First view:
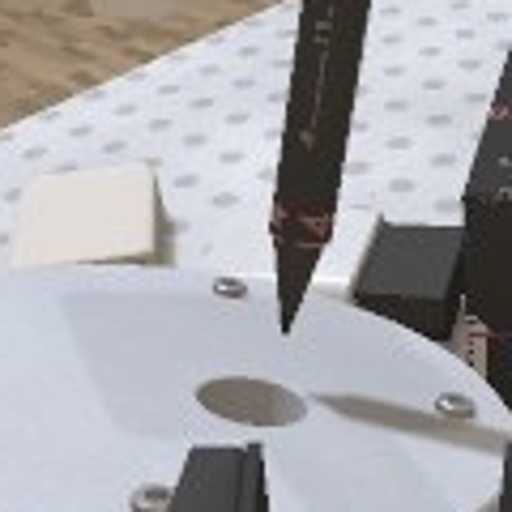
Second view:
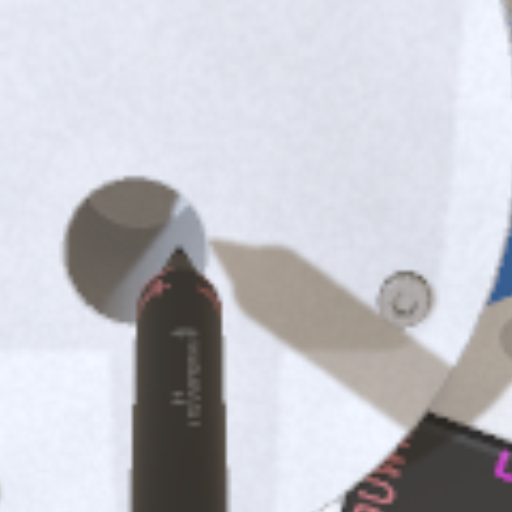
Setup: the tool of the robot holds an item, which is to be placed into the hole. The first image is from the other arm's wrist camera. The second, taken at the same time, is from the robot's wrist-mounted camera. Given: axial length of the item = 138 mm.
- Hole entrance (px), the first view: (253, 399)
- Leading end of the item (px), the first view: (284, 334)
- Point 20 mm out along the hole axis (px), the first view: (278, 232)
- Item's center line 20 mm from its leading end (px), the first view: (310, 165)
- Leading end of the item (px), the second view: (179, 250)
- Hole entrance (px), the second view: (136, 254)
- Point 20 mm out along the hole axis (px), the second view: (132, 357)
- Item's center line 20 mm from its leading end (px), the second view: (179, 356)
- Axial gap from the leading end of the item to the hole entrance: 6.8 mm
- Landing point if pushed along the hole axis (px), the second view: (179, 218)
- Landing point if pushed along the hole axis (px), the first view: (276, 387)
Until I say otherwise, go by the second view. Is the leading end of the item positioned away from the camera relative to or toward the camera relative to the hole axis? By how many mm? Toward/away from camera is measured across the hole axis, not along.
3.3 mm toward
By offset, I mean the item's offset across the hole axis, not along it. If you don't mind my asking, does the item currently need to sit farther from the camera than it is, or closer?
farther
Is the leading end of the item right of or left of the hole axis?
Right
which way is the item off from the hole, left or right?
right
